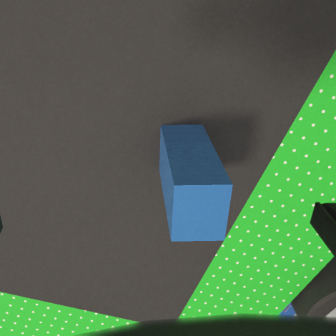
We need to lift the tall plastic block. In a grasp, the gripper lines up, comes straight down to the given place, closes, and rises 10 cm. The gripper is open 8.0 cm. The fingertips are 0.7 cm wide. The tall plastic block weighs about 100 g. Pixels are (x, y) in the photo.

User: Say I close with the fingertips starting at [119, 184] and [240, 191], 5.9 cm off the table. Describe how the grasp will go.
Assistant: It's held firmly, and lifts cleanly.
